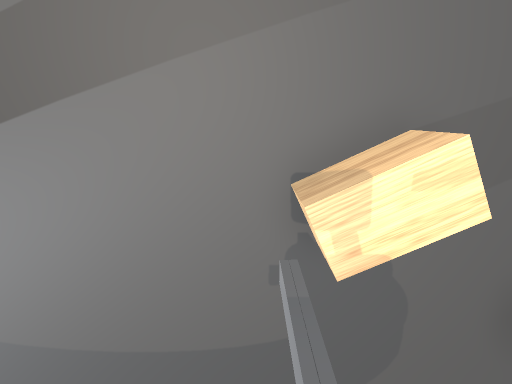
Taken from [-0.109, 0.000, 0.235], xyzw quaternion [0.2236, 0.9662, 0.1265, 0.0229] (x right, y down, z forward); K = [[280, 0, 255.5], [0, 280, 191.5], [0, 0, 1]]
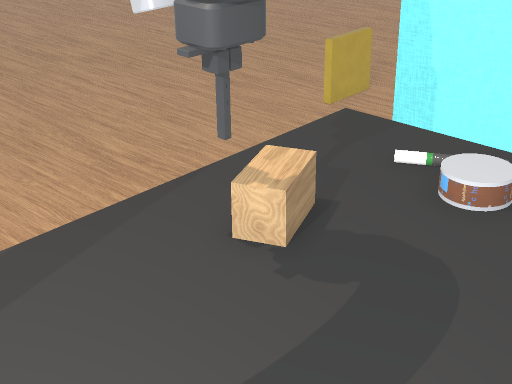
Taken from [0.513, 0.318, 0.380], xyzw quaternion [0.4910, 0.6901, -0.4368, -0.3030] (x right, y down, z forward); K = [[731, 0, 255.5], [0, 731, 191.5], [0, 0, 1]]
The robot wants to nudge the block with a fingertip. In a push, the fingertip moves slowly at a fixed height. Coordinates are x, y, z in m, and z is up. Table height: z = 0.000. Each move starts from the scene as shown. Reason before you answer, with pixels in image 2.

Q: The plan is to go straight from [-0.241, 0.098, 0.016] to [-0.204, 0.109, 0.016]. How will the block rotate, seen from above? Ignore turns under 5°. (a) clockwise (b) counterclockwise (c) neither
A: Center of mass: [275, 193]
Path: [297, 180] to [297, 195]
Looking along the push, its line passes 0.024 m left of the center of mass.
Pushing on the left turns it clockwise.
Answer: a

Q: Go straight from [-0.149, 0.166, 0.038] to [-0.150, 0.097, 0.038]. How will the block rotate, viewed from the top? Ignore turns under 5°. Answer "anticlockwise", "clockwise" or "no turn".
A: Center of mass: [275, 193]
Path: [334, 205] to [271, 196]
Looking along the push, its line passes 0.019 m left of the center of mass.
Pushing on the left turns it clockwise.
Answer: clockwise

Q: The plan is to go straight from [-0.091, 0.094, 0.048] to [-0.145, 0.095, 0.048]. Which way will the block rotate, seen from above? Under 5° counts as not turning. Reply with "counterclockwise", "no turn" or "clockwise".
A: Center of mass: [275, 193]
Path: [249, 210] to [267, 188]
The line of the push goes through the center of mass.
That leaves almost no lever to turn it.
Answer: no turn

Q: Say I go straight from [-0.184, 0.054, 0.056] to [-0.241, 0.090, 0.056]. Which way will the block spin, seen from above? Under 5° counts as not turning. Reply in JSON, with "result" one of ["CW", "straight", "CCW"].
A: Center of mass: [275, 193]
Path: [245, 163] to [291, 148]
Looking along the push, its line passes 0.043 m left of the center of mass.
Pushing on the left turns it clockwise.
Answer: {"result": "CW"}
